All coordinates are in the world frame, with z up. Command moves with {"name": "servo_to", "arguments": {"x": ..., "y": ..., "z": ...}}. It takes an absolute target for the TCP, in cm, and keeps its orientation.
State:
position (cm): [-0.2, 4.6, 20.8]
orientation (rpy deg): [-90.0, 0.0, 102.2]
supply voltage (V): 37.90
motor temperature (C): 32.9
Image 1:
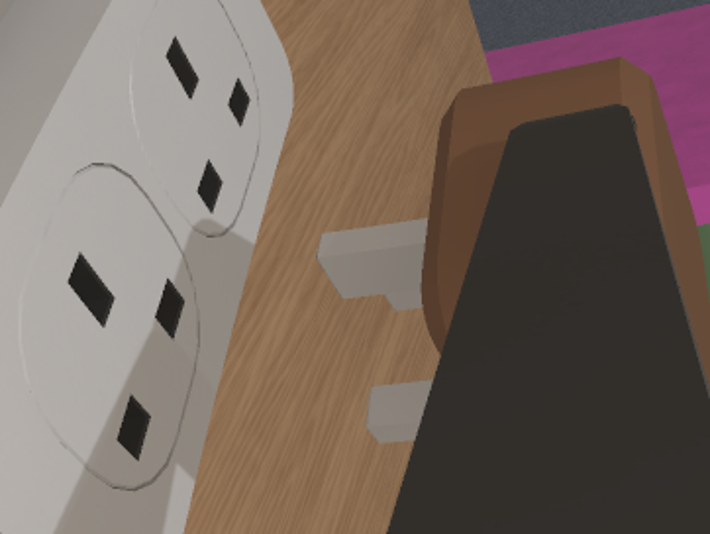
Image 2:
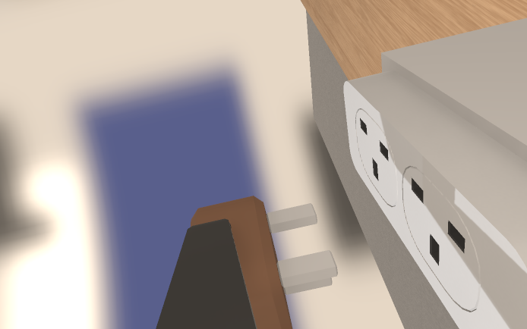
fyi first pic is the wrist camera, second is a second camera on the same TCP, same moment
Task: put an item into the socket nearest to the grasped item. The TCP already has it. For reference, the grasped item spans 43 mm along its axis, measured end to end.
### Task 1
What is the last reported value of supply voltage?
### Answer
37.90 V

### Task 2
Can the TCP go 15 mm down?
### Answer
{"name": "servo_to", "arguments": {"x": -0.2, "y": 4.6, "z": 19.3}}

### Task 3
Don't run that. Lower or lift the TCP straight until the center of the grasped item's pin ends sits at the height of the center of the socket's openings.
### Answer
{"name": "servo_to", "arguments": {"x": -0.2, "y": 4.6, "z": 17.2}}
